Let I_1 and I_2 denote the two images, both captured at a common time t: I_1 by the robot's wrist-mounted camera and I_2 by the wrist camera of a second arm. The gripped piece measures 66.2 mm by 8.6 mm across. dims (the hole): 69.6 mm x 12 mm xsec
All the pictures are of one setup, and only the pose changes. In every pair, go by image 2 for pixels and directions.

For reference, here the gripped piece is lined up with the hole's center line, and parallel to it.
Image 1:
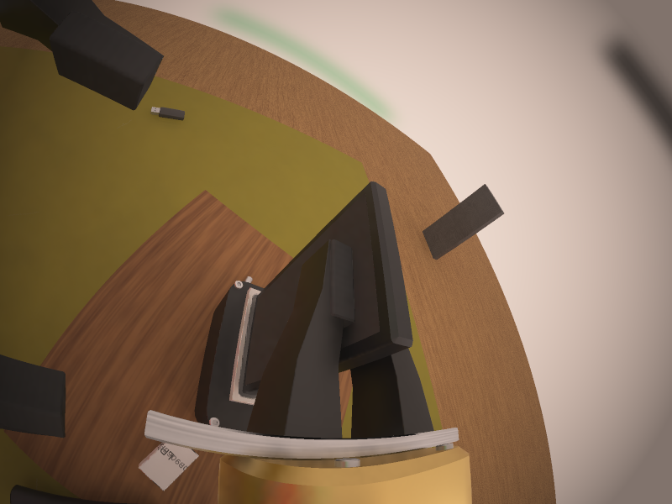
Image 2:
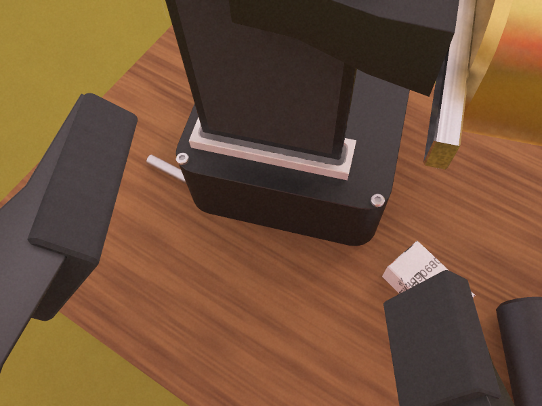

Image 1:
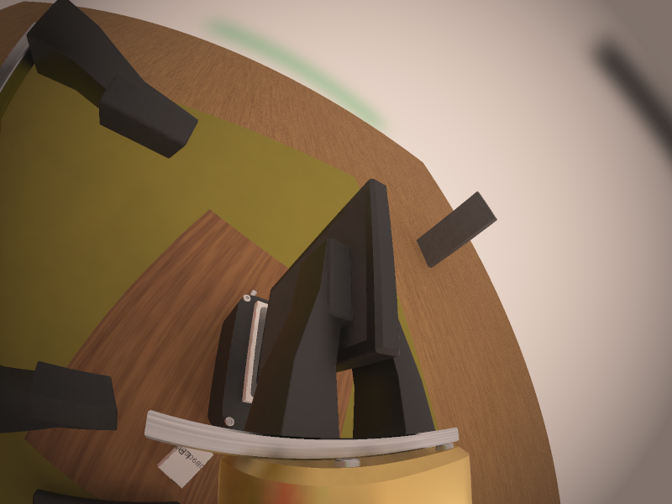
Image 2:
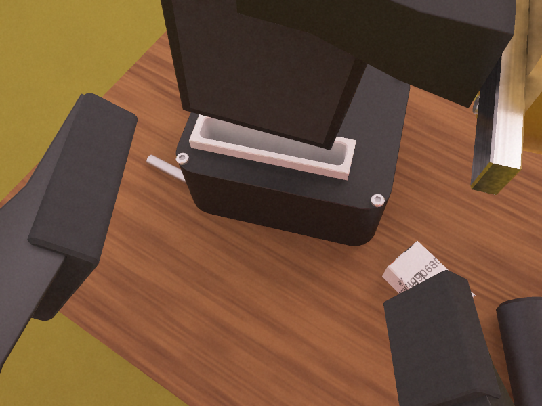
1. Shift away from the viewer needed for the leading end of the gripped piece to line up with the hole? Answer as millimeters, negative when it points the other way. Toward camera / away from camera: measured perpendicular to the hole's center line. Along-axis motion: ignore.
3
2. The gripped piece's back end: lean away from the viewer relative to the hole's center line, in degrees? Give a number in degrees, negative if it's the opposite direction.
-8
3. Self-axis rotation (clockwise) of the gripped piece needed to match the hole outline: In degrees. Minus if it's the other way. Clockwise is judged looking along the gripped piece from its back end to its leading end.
0
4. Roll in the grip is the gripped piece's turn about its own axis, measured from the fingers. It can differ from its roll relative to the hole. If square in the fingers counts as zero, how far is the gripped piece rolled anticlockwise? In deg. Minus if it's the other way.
0
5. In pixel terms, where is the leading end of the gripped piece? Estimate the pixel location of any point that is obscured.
[258, 123]

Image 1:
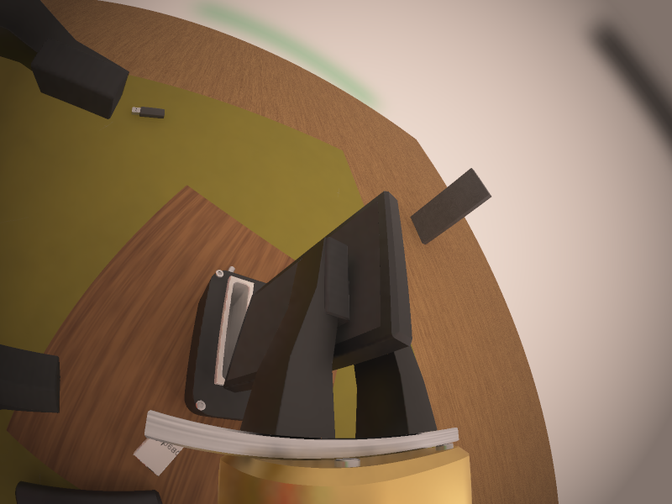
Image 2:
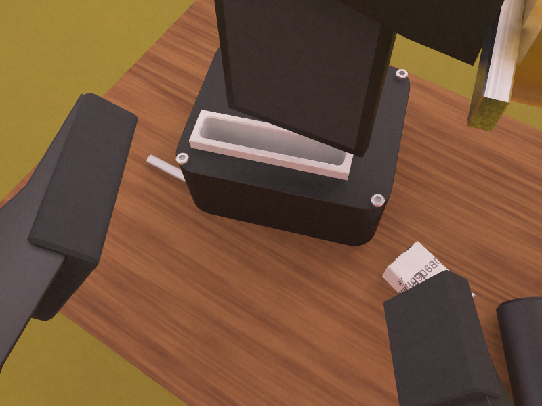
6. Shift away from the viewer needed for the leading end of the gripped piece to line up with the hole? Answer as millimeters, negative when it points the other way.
0
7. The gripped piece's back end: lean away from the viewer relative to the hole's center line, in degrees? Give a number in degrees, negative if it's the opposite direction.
6
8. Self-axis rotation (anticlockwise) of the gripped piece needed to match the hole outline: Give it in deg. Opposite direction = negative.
12
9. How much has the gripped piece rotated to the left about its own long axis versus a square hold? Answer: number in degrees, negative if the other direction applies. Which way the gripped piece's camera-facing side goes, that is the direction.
8
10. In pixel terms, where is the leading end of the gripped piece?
[296, 127]

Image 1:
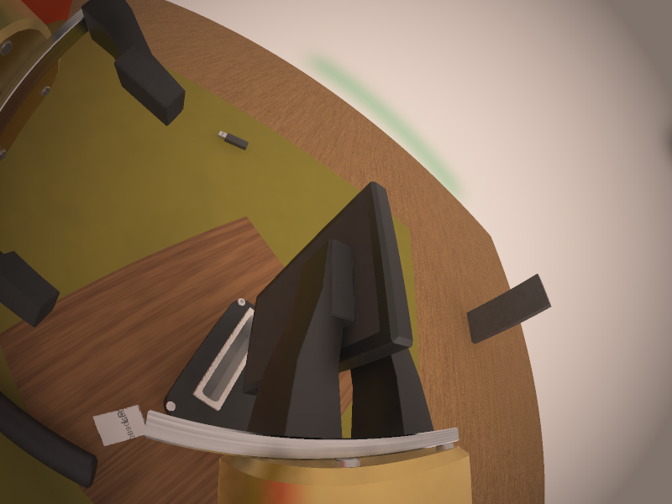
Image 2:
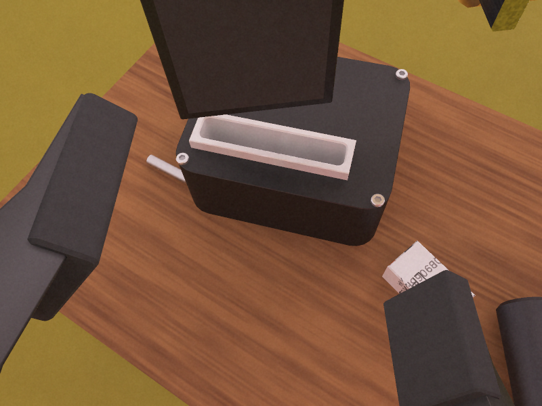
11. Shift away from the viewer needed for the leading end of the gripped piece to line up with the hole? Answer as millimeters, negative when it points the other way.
-6
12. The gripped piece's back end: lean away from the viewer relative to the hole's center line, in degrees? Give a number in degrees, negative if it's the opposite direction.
0
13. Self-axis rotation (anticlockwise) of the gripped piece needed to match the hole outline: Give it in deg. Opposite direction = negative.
-21
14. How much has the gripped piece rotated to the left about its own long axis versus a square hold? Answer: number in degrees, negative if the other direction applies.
0
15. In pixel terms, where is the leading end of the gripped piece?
[255, 105]

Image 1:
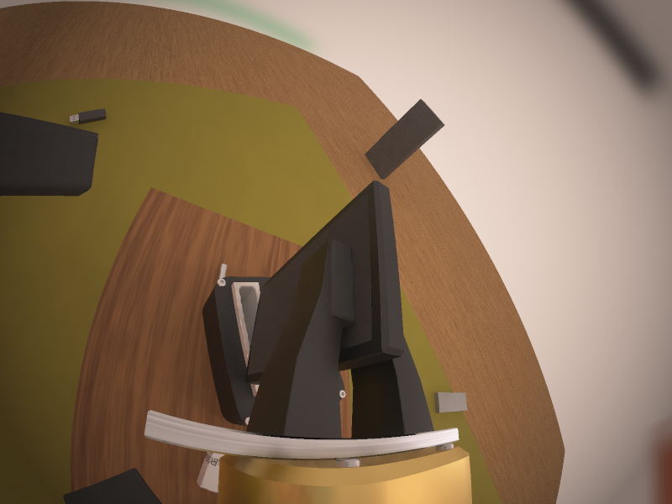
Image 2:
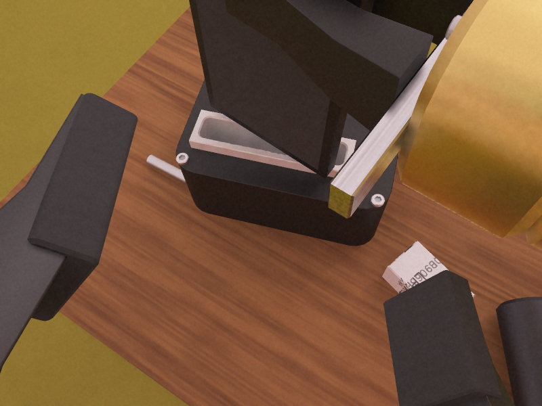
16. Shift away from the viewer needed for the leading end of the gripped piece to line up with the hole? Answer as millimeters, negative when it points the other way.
0
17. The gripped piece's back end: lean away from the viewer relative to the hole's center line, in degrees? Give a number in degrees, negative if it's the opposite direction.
-2
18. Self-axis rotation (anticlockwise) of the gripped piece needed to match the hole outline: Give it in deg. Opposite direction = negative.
22
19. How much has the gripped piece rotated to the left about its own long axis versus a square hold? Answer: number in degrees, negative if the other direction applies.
0
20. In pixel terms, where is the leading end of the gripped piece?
[270, 135]
